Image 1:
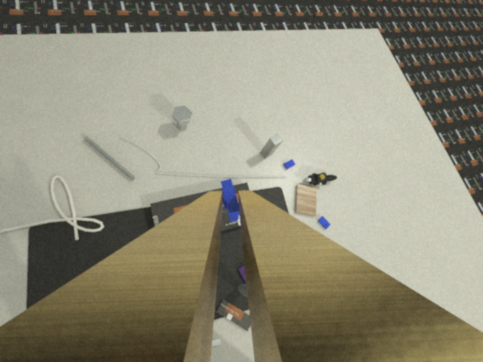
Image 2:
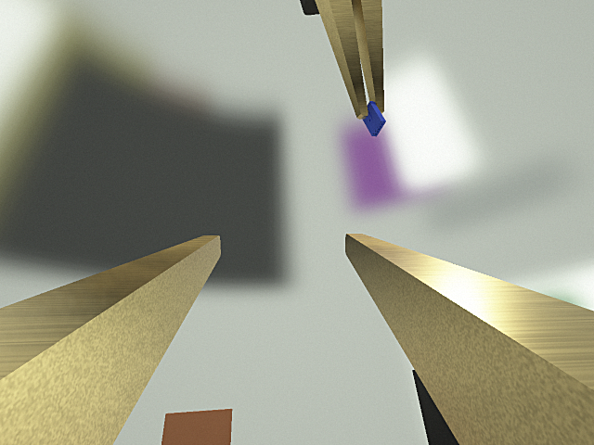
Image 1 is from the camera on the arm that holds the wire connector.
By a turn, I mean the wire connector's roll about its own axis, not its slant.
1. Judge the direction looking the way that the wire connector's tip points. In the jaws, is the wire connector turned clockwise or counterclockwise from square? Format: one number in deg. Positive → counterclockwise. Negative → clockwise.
+15
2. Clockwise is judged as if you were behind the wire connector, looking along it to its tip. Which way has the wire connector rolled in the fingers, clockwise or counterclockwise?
Counterclockwise
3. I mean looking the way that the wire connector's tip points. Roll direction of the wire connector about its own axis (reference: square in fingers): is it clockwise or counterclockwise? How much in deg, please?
15° counterclockwise
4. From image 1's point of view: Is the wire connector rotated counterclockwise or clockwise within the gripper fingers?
Counterclockwise
